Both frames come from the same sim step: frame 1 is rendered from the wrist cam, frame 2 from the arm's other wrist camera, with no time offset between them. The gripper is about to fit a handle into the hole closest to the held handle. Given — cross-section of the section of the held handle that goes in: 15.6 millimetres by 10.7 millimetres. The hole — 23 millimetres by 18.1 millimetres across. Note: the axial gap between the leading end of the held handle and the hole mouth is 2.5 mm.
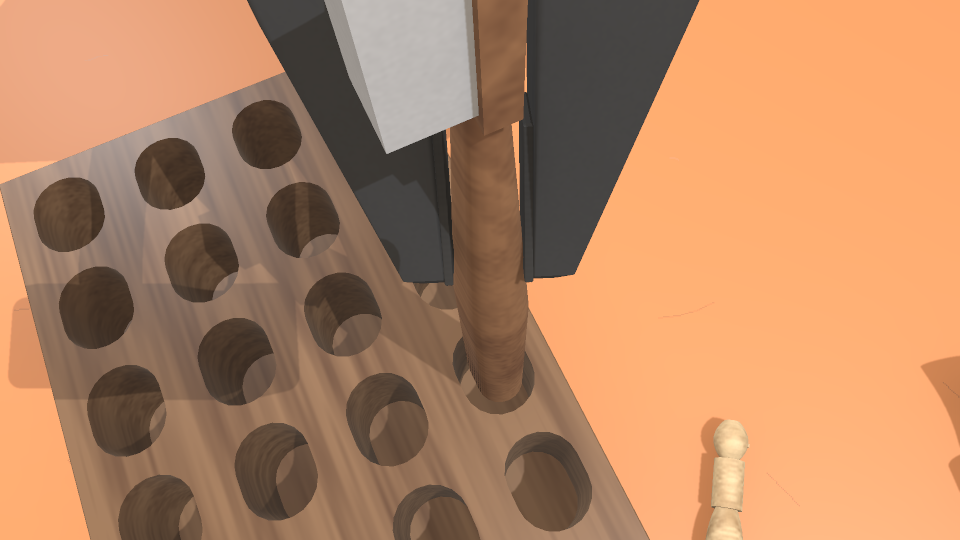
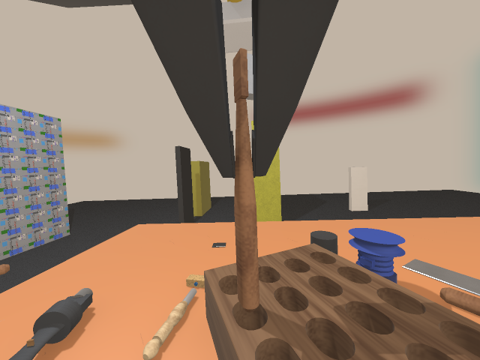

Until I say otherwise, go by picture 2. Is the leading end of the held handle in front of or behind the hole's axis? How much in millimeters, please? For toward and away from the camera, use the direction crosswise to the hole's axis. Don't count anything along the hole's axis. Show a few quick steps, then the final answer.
Picture 2: leading end at (248, 306), hole at (249, 313)
Picture 1: leading end at (495, 374), hole at (493, 368)
Let g be the gap along the axis, d the offset away from picture 2's camera, and s the offset to the right in picture 2
s ≈ -0.3 mm
In picture 2 it looks 3.2 mm out along the axis: 0.78 g + 0.63 d = 3.2
In picture 1 it looks -1.4 mm out along the axis: 0.24 g - 0.97 d = -1.4
Solving: g = 2.4 mm, d = 2.0 mm
So: 2.0 mm behind
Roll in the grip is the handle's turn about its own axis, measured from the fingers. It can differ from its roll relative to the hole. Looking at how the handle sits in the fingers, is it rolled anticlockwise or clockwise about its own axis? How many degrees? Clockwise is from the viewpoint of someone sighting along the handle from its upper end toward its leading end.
23° anticlockwise
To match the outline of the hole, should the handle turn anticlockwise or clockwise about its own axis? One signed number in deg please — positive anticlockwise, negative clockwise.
0
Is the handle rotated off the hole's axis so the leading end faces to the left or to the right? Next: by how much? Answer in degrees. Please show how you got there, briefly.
Leading end at (248, 306)
50 mm back along its center line: (245, 221)
If it were straight, that would be at (245, 221)
The difference has a component of 0.4 px to the right
At about 1.75 px/mm, that's 0.4 / 1.75 = 0.2 mm
Its upper end leans asin(0.2 / 50) = 0° that way
So: 0°
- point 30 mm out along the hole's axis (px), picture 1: (491, 334)
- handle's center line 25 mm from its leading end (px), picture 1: (493, 347)
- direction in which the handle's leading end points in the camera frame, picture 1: [0.03, 0.36, 0.93]
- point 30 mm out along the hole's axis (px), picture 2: (247, 261)
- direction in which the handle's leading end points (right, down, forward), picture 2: [0.04, 1.00, 0.04]
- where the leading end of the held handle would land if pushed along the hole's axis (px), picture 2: (248, 310)
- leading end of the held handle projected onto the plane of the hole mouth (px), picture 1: (495, 376)
